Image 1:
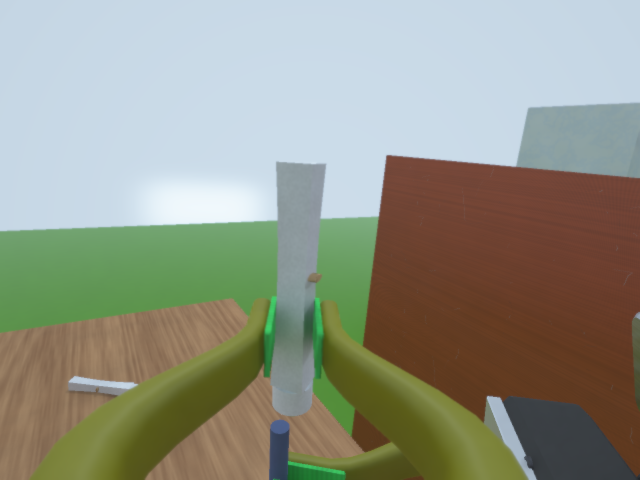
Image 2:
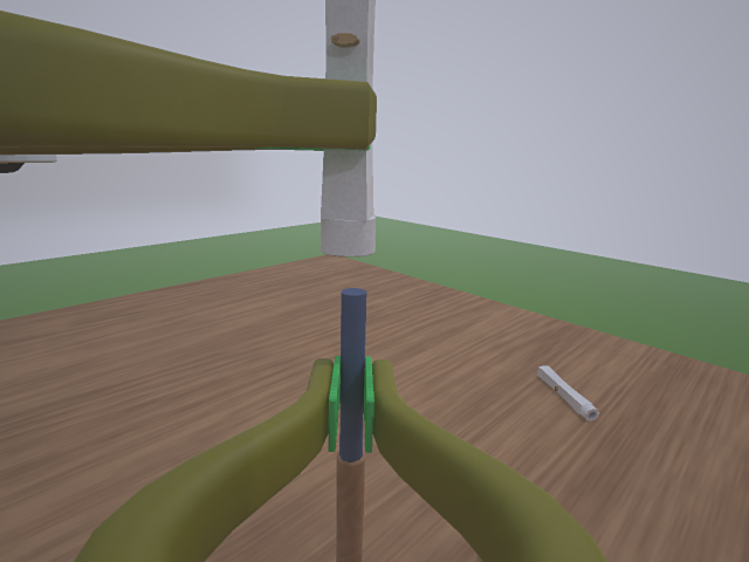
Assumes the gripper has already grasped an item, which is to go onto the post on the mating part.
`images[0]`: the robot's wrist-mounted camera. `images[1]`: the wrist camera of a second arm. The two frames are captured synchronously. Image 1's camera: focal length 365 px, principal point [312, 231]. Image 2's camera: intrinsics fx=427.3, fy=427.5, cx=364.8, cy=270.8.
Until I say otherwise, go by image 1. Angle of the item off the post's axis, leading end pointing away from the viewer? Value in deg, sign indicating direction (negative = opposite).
0

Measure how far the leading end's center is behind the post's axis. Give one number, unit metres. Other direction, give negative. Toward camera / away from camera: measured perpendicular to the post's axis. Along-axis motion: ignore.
-0.0027

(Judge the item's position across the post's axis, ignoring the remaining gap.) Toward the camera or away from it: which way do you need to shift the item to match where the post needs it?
Away
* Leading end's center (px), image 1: [292, 403]
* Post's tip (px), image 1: [279, 426]
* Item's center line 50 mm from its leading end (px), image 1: [298, 257]
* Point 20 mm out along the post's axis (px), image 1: [281, 374]
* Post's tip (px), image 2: [353, 291]
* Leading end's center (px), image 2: [347, 251]
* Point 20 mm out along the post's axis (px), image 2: [355, 213]
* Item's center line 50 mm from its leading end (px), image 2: [351, 18]
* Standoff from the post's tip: 0.0113 m
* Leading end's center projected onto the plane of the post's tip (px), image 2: [347, 296]
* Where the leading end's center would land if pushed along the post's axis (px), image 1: [290, 432]

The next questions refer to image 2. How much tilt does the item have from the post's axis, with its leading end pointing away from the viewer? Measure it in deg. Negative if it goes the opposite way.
0

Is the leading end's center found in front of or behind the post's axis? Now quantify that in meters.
In front, 0.0043 m
